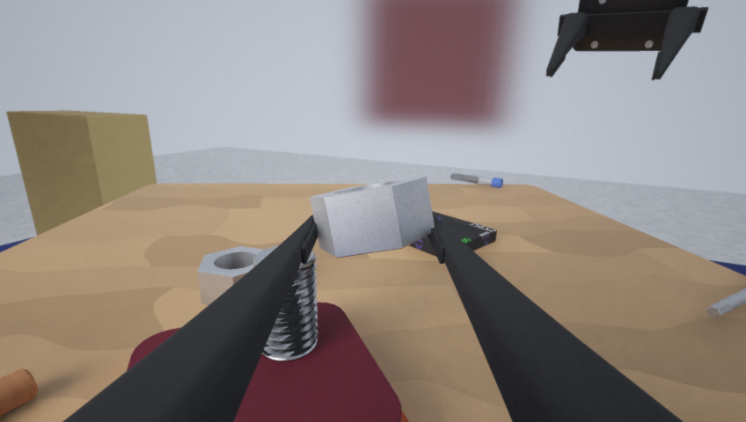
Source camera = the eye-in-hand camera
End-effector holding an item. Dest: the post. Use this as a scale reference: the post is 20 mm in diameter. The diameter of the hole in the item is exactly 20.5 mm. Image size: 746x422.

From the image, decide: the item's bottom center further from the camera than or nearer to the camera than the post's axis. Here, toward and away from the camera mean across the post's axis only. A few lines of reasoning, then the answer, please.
Bottom at (376, 240), post at (284, 255)
Gap along the axis ≈ 6.0 mm
Pushed straight on, it lands at (375, 258)
Its miss has a component of 4.4 px nearer to the camera
Scale that way ≈ 1.27 px/mm
Offset = 4.4 / 1.27 = 3.5 mm
Final answer: Nearer

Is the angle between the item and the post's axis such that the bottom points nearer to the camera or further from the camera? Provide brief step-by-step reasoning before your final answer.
Bottom at (376, 240)
10 mm back along its center line: (370, 209)
If it were straight, that would be at (377, 209)
The difference has a component of 1.8 px further from the camera
At about 0.99 px/mm, that's 1.8 / 0.99 = 1.8 mm
Its tail end leans asin(1.8 / 10) = 10° that way, so its bottom points nearer to the camera
Final answer: Nearer

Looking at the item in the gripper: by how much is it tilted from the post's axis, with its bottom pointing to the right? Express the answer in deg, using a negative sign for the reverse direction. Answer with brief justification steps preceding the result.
Bottom at (376, 240)
10 mm back along its center line: (370, 209)
If it were straight, that would be at (377, 209)
The difference has a component of 5.9 px to the left
At about 3.22 px/mm, that's 5.9 / 3.22 = 1.8 mm
Its tail end leans asin(1.8 / 10) = 10° that way, so its bottom points to the right
Final answer: +10

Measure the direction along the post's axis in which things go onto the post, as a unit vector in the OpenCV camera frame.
[-0.02, 0.96, 0.29]

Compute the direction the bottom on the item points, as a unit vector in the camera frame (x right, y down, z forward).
[0.18, 0.98, 0.12]

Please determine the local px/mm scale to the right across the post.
3.2

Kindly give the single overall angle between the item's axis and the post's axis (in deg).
15 deg
